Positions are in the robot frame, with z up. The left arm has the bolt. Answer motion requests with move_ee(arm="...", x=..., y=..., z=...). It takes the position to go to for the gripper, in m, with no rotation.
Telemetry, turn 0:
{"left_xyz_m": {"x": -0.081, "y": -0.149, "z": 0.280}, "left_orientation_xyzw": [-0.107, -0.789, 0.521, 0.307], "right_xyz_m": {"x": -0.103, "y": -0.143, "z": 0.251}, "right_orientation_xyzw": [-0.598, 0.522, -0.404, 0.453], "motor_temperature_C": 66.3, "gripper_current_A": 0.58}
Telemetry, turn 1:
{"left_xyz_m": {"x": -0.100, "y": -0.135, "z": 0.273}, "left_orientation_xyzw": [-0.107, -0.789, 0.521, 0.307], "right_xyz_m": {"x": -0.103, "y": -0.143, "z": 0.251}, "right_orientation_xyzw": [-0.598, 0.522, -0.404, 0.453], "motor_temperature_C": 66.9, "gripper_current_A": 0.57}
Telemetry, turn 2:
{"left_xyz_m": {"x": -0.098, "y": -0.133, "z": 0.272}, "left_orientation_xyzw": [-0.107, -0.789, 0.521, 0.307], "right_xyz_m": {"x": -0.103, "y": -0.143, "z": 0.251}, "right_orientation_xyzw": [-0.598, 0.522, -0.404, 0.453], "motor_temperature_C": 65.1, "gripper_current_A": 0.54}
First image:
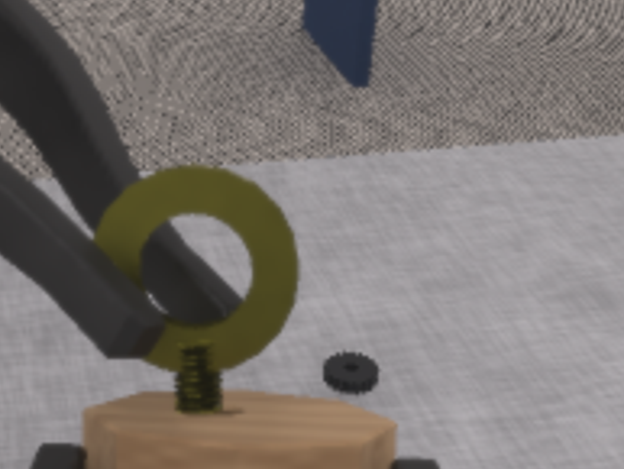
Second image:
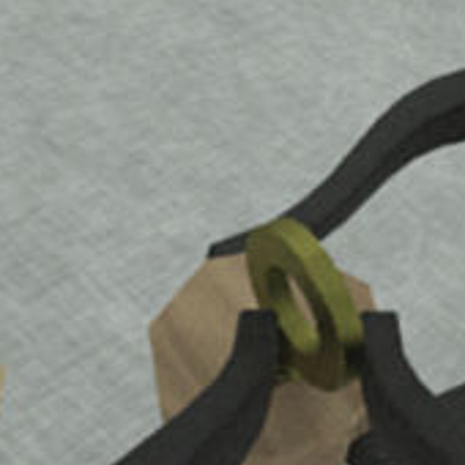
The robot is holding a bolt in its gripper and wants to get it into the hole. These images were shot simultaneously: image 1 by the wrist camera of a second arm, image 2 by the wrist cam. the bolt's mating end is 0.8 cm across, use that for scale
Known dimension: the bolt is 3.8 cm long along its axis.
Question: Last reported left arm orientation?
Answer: [-0.107, -0.789, 0.521, 0.307]
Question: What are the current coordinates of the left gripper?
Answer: {"x": -0.098, "y": -0.133, "z": 0.272}
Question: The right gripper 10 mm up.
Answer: move_ee(arm="right", x=-0.103, y=-0.143, z=0.261)
